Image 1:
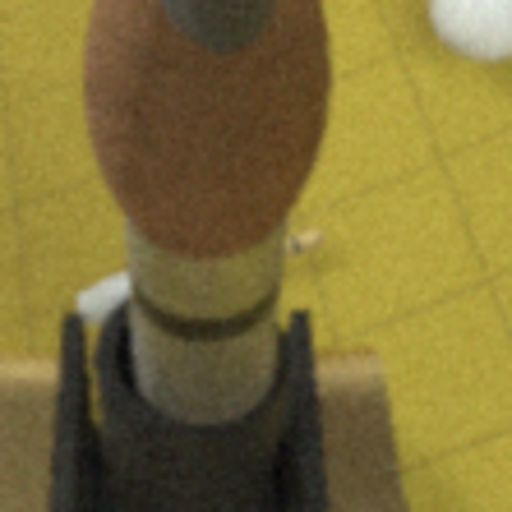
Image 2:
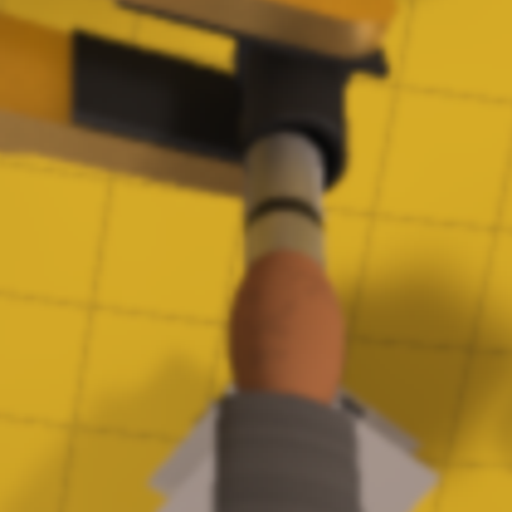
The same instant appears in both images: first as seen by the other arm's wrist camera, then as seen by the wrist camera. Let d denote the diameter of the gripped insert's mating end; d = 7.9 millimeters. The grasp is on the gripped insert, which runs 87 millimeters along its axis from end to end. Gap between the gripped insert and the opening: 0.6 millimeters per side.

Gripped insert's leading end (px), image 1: (204, 367)
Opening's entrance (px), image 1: (191, 353)
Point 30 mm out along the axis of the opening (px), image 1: (198, 41)
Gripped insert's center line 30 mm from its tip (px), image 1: (207, 56)
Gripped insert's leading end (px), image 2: (282, 163)
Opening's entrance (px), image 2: (295, 159)
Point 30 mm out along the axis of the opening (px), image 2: (297, 354)
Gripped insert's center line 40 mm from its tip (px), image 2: (287, 434)
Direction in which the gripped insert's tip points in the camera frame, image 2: [-0.01, -0.41, 0.91]
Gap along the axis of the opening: 0.2 mm
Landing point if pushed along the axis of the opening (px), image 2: (282, 162)
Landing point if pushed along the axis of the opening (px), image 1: (204, 369)

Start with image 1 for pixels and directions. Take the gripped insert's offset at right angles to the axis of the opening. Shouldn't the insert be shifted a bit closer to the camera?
No

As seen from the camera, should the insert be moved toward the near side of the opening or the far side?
far
